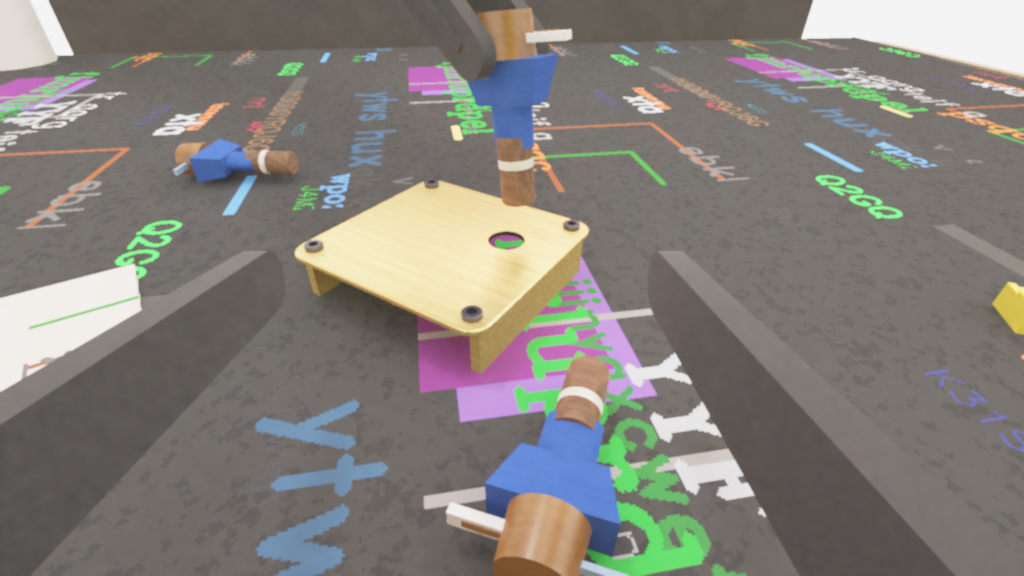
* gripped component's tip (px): (518, 201)
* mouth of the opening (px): (506, 240)
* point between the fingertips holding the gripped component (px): (513, 66)
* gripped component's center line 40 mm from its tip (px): (507, 52)
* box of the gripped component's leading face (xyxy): [503, 196, 534, 206]
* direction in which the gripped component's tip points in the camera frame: [0.08, 0.87, 0.48]
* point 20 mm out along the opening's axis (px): (506, 178)
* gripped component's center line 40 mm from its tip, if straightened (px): (521, 54)
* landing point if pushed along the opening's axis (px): (518, 234)

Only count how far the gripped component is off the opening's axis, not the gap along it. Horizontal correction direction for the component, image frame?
left

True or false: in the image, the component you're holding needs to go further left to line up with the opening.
True

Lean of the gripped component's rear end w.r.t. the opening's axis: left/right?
left

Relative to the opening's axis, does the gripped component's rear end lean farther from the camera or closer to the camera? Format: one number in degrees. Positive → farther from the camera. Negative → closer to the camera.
+7

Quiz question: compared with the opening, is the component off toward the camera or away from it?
Away from it
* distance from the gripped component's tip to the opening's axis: 0.0051 m
